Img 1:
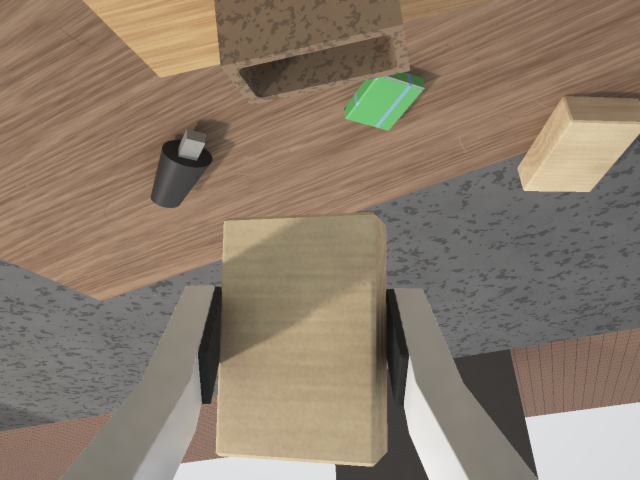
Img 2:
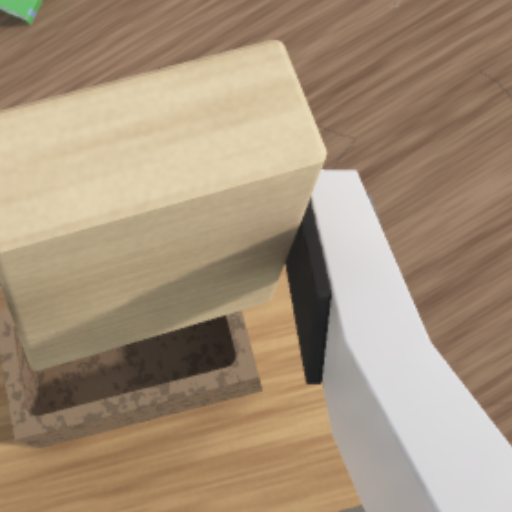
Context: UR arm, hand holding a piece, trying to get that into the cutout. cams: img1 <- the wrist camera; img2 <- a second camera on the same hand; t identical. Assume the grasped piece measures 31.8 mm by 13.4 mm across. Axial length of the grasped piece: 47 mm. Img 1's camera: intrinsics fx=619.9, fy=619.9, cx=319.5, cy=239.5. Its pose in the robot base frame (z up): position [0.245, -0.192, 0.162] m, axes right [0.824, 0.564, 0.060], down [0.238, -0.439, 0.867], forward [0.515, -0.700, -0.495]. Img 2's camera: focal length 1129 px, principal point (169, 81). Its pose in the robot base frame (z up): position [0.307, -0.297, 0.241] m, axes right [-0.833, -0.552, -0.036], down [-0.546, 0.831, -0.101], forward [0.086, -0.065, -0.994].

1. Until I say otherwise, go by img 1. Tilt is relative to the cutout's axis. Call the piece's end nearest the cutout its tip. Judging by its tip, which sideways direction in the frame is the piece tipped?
Right

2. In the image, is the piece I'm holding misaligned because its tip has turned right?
Yes

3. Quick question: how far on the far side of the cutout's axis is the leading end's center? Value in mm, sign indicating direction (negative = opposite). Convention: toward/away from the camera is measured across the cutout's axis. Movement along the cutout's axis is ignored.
1.3

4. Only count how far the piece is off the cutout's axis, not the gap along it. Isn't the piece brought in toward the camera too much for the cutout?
No

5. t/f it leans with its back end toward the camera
false

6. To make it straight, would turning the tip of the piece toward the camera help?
No

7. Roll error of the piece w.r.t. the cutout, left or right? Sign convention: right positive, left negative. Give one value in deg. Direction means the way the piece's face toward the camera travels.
-4.1

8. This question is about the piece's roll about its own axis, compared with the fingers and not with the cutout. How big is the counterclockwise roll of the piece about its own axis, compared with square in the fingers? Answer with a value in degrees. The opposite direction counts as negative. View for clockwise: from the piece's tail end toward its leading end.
17.3
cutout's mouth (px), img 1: (319, 68)
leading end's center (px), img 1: (305, 220)
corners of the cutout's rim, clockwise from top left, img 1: (236, 69), (391, 33), (398, 68), (257, 98)
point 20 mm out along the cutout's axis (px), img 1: (331, 154)
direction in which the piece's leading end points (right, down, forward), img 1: [0.01, -0.99, 0.15]
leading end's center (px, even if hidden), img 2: (140, 287)
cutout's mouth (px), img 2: (123, 343)
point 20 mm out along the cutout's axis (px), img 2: (102, 320)
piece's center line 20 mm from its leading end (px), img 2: (140, 236)
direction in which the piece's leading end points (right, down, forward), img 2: [-0.03, 0.45, 0.89]
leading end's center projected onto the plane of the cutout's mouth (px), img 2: (168, 331)
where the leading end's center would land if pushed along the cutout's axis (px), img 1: (287, 75)

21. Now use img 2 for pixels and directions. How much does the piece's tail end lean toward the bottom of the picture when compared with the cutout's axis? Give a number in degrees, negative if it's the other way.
-4.8

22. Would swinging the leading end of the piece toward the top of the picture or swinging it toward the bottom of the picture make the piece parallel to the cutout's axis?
up
